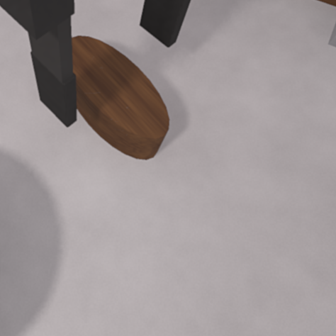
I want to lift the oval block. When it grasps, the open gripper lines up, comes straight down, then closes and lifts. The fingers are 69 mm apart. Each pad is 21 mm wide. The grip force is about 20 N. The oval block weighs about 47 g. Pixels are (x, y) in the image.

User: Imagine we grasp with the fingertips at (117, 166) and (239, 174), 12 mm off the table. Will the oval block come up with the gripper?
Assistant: No.
